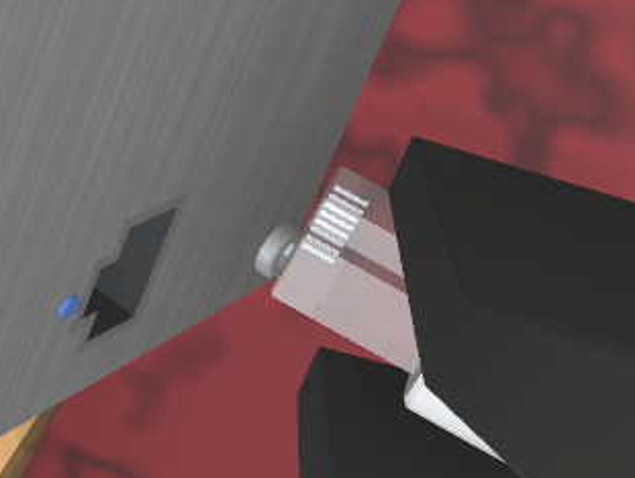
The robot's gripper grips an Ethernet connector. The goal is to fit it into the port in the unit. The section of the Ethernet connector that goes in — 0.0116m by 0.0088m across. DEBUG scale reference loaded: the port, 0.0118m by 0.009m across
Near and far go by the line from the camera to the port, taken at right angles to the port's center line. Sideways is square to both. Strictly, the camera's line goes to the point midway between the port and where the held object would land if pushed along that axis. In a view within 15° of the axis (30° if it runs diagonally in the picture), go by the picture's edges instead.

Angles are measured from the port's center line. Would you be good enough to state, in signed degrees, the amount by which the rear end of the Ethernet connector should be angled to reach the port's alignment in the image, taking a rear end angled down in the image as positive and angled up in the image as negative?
+6°
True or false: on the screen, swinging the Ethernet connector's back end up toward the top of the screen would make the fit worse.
True
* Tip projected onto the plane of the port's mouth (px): (249, 191)
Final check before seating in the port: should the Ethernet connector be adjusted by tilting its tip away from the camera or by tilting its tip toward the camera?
It should be adjusted by tilting its tip 19° away from the camera.
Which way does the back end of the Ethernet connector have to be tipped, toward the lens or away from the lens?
Toward the lens
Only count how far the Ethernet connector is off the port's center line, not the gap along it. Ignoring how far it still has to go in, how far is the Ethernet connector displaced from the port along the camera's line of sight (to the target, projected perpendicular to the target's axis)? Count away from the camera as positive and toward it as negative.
+12.0 mm
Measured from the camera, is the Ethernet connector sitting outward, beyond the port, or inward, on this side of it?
Outward
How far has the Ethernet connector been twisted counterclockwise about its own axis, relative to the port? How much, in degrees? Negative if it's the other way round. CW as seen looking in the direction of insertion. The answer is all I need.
1
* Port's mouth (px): (132, 273)
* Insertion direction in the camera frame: [-0.80, -0.48, 0.36]
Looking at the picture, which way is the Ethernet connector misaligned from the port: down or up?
Up
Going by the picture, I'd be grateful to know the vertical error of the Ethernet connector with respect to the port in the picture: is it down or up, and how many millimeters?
Up, 11.7 mm
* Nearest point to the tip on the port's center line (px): (190, 316)
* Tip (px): (305, 229)
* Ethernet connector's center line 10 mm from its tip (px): (401, 282)
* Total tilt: 20°
